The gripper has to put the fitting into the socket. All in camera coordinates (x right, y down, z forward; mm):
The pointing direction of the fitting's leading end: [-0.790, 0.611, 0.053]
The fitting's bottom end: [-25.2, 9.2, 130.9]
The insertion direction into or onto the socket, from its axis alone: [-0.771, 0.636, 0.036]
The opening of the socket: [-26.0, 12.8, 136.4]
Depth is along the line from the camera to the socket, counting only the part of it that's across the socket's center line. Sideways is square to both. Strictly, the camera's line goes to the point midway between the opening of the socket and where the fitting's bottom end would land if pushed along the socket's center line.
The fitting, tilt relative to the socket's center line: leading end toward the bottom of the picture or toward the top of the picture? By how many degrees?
1.7° up
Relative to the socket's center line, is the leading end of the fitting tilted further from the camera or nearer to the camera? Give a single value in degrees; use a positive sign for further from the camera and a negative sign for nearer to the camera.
1.1
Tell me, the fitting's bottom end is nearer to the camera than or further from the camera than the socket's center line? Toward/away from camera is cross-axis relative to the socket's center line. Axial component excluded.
Nearer
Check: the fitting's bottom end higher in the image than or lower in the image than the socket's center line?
Higher
